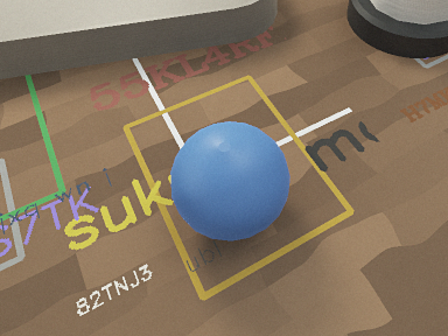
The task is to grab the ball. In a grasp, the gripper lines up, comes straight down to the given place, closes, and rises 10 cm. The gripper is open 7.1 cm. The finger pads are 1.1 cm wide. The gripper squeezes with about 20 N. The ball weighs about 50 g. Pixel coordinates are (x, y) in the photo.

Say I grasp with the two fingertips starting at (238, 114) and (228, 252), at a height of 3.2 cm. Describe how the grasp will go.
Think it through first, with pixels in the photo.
Way in: clear.
The fingers overlap it by 2.2 cm from their tips.
Width at the pads: 5.2 cm
Once gripped, the pads press on it about 10° from head-on.
Weight: about 50 g
Center of mass: (231, 180), 0.2 cm horizontally from the middle of where it's gripped
The pads can hold that.
Answer: It's held firmly, and lifts cleanly.
